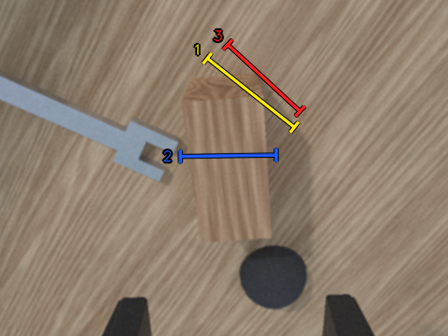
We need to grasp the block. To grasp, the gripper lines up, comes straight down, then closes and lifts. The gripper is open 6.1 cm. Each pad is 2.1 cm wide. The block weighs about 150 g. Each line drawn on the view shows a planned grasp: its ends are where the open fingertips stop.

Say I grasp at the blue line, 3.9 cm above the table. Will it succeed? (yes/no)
yes
